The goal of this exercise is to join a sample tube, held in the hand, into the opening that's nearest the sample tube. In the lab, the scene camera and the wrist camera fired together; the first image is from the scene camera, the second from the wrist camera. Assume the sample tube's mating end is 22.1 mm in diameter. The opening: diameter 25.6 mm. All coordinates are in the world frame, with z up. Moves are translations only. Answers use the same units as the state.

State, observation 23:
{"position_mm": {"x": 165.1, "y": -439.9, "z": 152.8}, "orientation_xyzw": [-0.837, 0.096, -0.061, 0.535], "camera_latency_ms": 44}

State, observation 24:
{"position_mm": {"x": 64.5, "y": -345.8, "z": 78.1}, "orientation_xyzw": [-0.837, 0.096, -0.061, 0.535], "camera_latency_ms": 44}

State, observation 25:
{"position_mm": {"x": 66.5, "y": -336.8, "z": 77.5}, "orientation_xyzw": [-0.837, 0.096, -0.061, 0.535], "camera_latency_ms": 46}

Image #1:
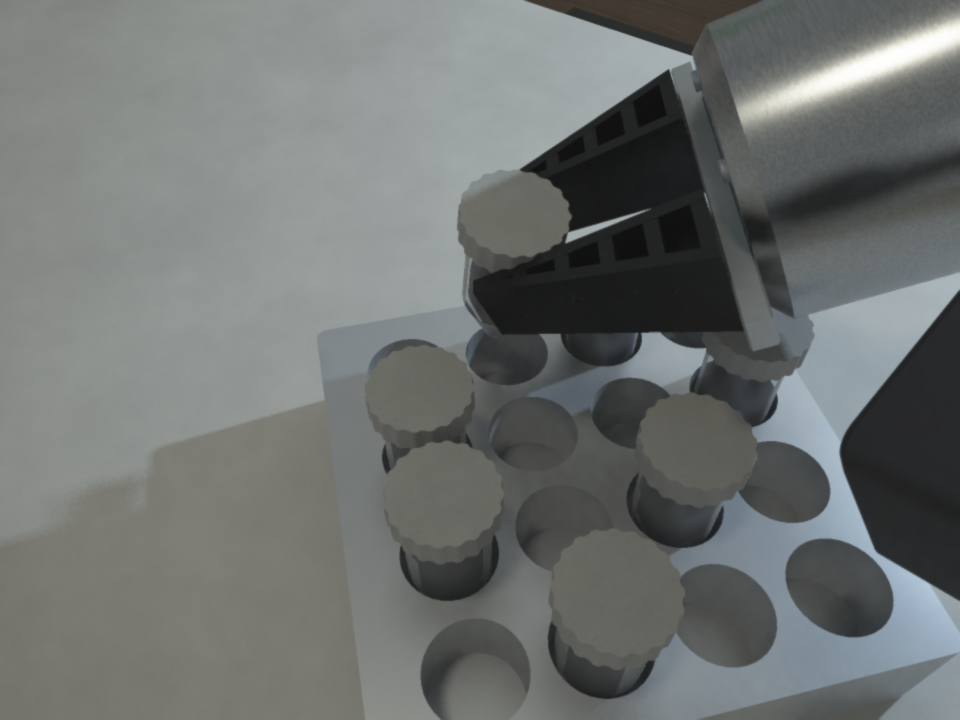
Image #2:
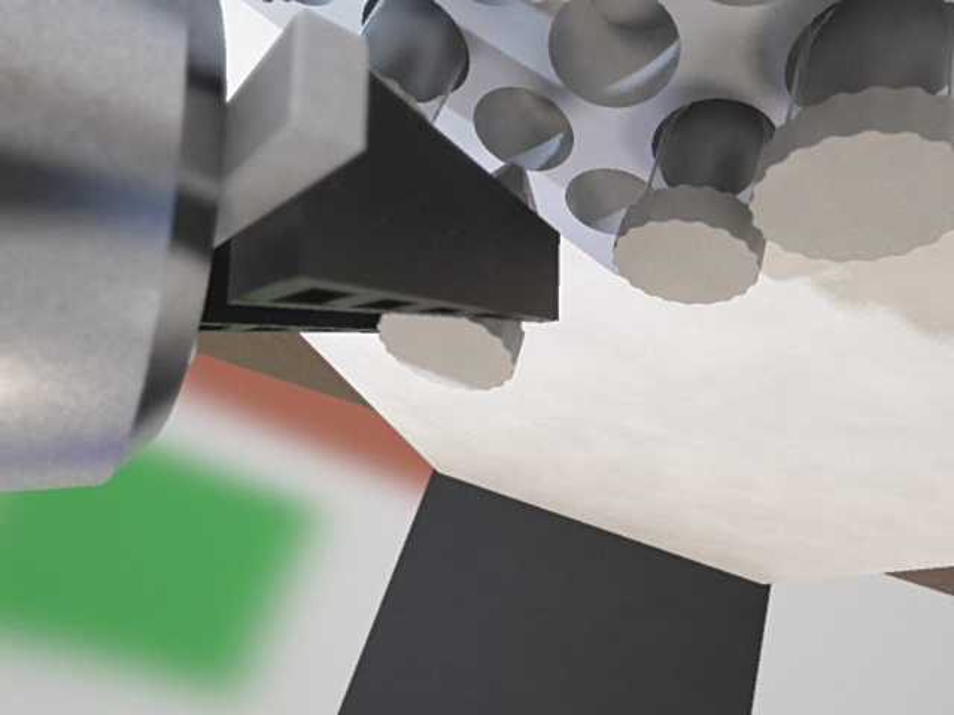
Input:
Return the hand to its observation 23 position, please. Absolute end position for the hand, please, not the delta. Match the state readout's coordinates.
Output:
{"x": 165.1, "y": -439.9, "z": 152.8}
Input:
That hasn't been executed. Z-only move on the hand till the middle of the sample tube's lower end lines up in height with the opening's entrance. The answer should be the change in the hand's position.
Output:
{"x": 0.0, "y": 0.0, "z": -7.9}
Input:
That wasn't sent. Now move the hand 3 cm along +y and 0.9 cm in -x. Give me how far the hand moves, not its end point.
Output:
{"x": -9.0, "y": 30.0, "z": 0.0}
